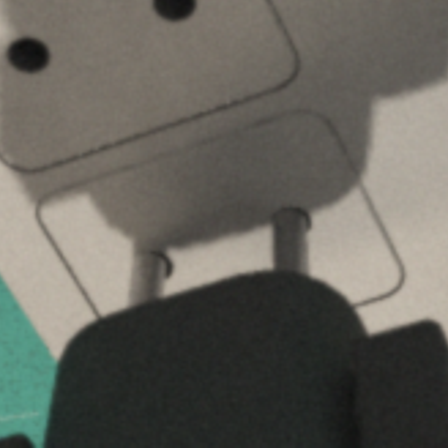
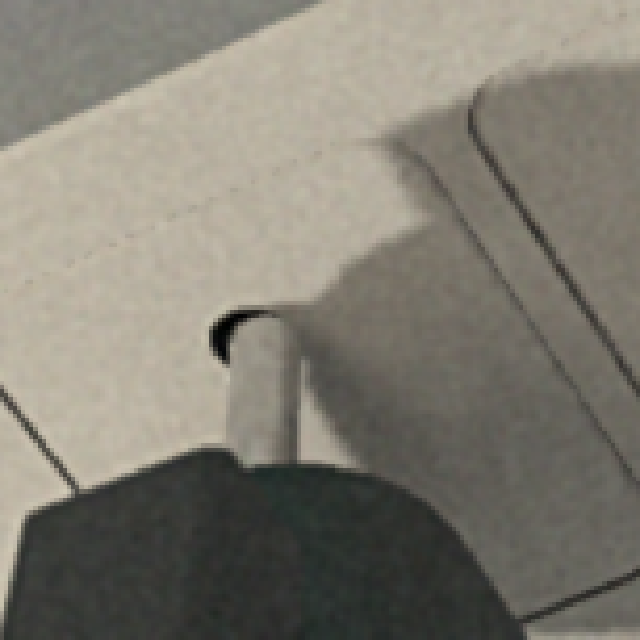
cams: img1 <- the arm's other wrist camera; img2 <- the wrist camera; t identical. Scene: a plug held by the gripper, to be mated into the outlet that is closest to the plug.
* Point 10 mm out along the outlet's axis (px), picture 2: (319, 573)
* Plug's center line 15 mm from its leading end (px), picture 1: (215, 342)

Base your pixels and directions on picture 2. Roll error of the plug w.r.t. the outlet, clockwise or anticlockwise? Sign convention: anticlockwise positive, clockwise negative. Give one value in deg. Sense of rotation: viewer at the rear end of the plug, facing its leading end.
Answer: -1
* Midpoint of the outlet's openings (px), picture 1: (221, 245)
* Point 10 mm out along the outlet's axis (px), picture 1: (219, 311)
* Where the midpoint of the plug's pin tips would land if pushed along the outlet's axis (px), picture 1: (218, 240)
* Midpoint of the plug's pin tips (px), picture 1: (218, 242)

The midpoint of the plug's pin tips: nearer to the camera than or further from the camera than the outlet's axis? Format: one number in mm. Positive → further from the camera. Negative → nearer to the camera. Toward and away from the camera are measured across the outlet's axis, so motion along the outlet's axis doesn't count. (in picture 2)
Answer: -0.5
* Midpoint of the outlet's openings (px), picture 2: (324, 443)
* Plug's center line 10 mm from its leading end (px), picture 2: (336, 572)
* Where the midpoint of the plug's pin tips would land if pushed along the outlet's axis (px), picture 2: (337, 437)

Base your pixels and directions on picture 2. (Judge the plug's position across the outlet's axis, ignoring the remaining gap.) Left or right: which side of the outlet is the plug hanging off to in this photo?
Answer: right

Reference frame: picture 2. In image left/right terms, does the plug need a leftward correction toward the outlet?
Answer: Yes
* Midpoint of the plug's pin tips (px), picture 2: (337, 441)
